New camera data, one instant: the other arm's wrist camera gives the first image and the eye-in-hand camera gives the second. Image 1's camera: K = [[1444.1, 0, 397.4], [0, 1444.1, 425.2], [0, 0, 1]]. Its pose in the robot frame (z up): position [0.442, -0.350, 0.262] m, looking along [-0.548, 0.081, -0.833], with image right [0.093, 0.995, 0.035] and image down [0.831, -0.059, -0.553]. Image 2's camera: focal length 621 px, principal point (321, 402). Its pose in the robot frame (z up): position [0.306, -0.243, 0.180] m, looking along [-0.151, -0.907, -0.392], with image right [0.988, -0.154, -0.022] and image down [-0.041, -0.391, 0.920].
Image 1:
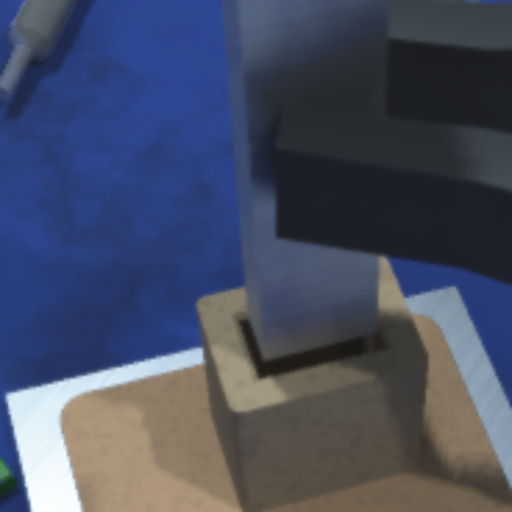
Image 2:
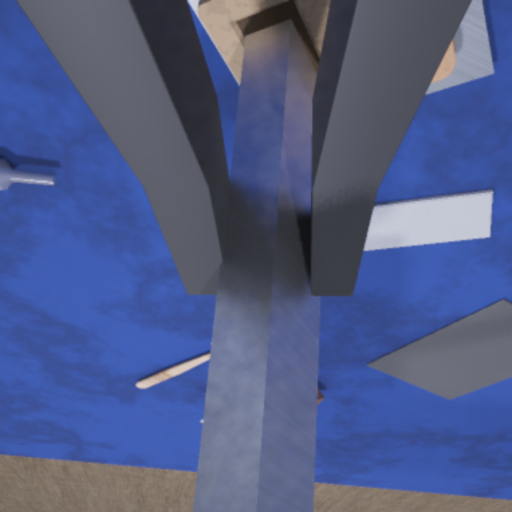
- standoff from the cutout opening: 0.003 m
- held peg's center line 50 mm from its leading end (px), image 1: (307, 124)
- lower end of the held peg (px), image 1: (312, 323)
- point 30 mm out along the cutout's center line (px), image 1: (309, 222)
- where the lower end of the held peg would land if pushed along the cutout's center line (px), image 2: (288, 59)
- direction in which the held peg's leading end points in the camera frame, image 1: [-0.03, 0.56, 0.83]
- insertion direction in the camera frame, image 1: [-0.04, 0.55, 0.83]
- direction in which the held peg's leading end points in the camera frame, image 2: [0.03, -0.92, 0.39]
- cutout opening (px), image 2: (287, 59)
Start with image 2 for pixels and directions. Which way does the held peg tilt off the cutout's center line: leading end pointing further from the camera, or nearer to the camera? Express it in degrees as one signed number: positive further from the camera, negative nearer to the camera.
0
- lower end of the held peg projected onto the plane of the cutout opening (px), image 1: (312, 333)
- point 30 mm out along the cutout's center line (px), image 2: (281, 156)
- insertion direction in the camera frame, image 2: [0.02, -0.92, 0.39]
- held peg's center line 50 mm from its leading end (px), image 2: (276, 242)
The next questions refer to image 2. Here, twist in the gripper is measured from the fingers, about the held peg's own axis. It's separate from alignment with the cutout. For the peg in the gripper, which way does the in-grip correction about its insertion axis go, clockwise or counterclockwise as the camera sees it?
clockwise
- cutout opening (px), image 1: (311, 331)
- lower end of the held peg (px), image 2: (288, 68)
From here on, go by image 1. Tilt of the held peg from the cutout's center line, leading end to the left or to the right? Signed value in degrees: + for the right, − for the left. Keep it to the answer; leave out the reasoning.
0
